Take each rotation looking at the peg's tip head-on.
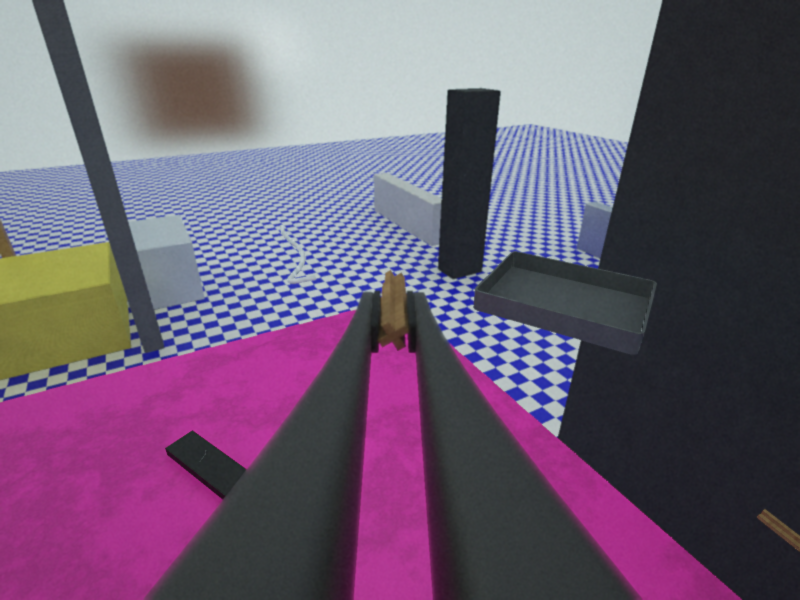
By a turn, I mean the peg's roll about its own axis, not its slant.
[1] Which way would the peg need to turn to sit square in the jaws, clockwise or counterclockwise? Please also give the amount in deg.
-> 31 deg counterclockwise
